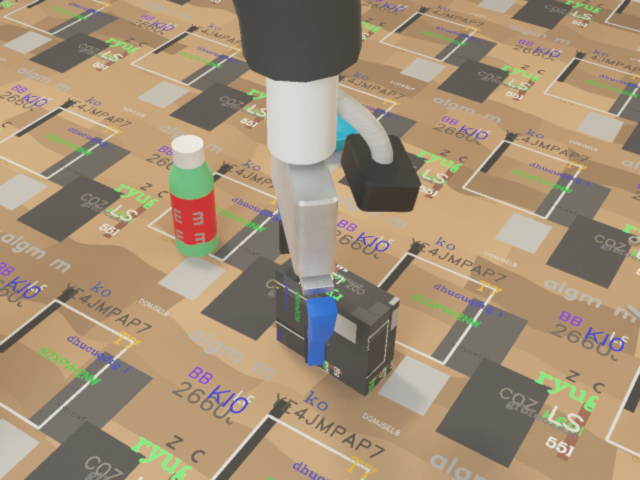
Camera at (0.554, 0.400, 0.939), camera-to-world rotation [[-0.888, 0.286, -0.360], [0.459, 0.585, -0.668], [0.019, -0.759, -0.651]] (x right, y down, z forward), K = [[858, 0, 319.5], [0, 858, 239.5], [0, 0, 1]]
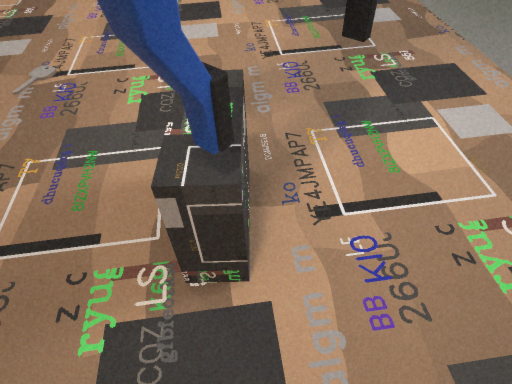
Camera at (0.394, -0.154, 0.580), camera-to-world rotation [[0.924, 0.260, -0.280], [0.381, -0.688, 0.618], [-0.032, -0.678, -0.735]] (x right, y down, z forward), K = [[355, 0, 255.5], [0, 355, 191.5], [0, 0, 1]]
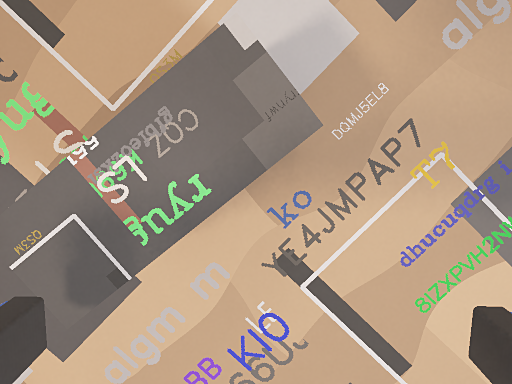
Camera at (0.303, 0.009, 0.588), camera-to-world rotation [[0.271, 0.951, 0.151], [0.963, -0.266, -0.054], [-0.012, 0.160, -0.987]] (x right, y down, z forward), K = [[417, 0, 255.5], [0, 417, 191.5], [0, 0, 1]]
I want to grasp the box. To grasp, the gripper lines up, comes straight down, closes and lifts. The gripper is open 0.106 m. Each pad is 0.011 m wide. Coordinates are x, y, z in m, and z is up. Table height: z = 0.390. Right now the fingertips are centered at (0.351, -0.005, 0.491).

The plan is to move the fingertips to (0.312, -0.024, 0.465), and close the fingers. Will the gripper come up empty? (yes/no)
no
